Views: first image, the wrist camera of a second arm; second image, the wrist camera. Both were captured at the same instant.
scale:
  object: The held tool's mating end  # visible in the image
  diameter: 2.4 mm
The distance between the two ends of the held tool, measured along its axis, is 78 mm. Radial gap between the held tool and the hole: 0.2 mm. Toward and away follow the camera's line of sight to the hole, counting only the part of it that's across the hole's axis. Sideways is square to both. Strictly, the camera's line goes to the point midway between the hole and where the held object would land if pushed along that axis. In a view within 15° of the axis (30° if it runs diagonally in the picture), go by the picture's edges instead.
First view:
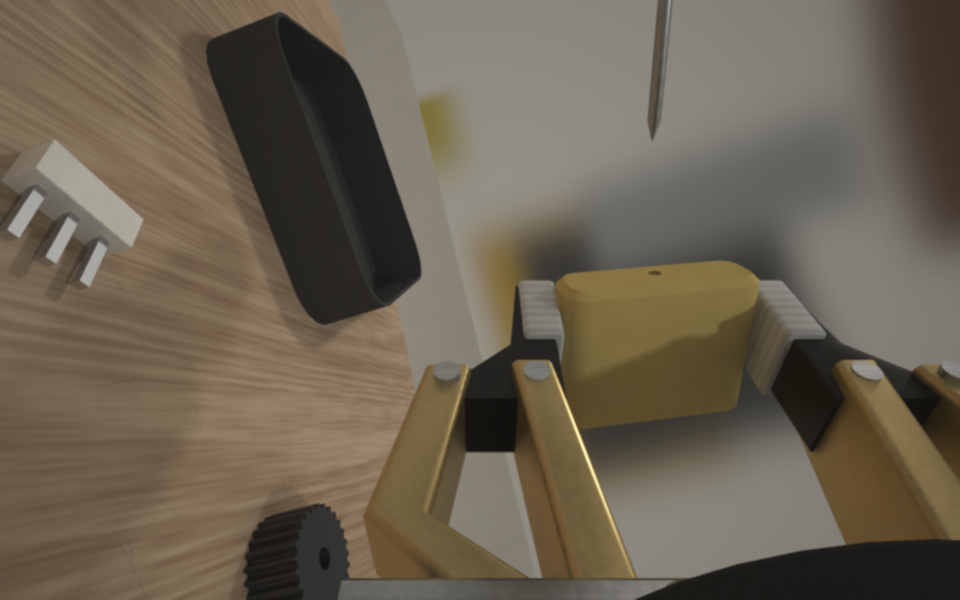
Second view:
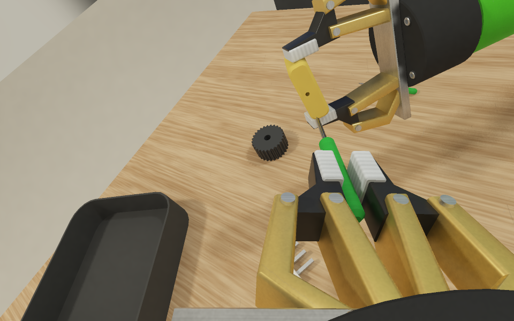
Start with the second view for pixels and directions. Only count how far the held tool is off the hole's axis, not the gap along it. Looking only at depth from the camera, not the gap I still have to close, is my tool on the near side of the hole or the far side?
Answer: It's on the far side.

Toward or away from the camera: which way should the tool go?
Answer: Toward the camera

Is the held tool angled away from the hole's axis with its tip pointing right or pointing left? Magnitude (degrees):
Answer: 0.2° right

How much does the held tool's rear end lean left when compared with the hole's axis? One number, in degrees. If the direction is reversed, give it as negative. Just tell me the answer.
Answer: 0.2

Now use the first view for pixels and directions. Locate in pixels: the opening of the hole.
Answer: [654, 272]

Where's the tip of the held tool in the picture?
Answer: [652, 140]

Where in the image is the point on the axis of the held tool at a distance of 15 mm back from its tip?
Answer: [660, 52]

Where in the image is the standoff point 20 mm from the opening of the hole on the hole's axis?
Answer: [664, 175]

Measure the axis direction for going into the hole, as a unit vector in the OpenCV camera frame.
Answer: [0.03, 0.92, 0.39]

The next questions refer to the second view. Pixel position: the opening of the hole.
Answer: [307, 94]

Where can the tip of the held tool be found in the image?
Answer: [316, 117]

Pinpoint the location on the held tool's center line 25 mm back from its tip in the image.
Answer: [325, 140]

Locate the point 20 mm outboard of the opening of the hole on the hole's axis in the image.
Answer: [312, 107]

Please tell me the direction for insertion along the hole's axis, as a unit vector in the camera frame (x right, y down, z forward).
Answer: [-0.01, -0.59, 0.81]

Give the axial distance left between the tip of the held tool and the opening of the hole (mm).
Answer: 26.5

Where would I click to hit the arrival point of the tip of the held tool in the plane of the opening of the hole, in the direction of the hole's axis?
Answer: [309, 98]

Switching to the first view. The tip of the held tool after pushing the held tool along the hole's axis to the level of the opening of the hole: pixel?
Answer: [639, 273]

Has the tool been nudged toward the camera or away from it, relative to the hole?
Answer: Toward it

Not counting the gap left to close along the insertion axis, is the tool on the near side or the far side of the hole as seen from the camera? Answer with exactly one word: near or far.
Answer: near

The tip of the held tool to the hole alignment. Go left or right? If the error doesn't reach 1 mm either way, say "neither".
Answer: Right

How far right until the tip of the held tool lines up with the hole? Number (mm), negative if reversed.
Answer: 2.8
